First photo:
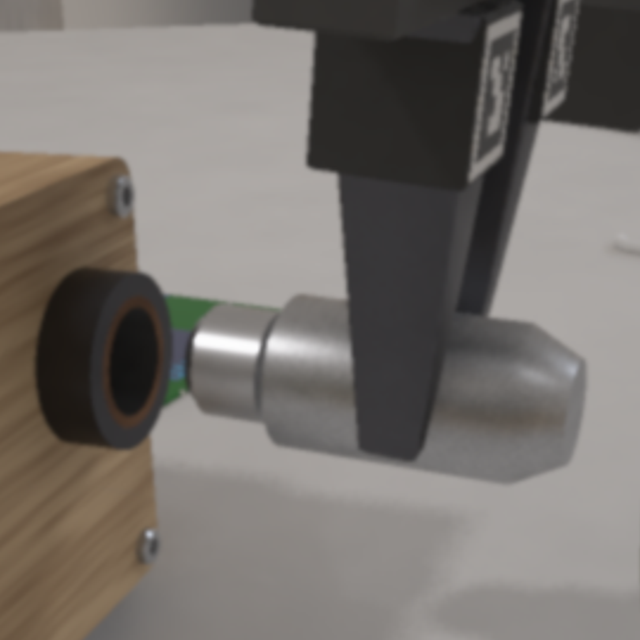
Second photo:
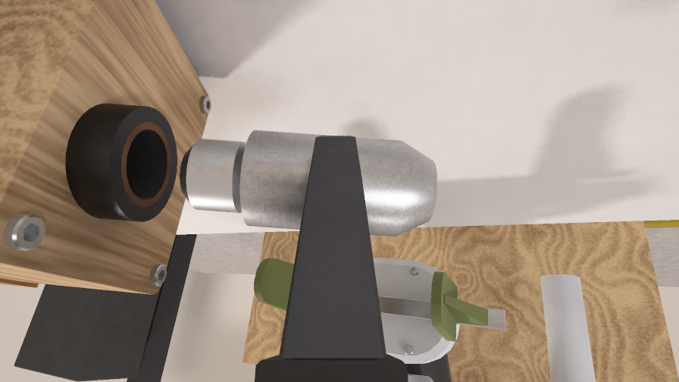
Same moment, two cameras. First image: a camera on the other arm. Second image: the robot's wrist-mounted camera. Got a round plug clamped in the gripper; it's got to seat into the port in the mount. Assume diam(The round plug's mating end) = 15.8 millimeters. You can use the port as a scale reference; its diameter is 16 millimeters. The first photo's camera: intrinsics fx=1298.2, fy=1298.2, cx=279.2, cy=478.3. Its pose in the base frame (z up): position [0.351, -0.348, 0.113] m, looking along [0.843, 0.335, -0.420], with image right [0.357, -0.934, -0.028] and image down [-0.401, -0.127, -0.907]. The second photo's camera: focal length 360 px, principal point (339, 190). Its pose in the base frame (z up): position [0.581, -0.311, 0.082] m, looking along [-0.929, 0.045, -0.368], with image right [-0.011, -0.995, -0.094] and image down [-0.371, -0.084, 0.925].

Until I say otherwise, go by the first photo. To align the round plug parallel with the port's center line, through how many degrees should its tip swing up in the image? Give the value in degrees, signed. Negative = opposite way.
-2

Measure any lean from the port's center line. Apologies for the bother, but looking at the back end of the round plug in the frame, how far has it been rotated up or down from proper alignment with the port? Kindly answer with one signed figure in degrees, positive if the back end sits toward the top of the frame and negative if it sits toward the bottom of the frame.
-2°

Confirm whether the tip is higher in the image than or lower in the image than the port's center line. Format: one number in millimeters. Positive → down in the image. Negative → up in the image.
-1.7

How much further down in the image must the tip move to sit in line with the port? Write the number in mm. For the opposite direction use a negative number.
+1.7

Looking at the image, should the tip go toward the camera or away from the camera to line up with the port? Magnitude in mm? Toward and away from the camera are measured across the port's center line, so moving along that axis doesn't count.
0.0 mm

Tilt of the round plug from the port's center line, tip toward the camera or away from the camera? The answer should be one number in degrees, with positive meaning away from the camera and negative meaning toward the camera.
+1
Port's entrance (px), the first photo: (134, 362)
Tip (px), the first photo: (201, 357)
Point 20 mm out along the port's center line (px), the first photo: (262, 375)
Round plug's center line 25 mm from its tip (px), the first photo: (367, 381)
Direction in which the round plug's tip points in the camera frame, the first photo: [-0.92, -0.17, 0.35]
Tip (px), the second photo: (190, 173)
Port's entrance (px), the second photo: (148, 164)
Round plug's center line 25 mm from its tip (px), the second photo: (302, 181)
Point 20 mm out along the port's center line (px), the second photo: (235, 172)
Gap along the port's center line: 10.4 mm
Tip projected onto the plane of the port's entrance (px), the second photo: (145, 169)
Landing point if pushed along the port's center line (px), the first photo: (135, 350)
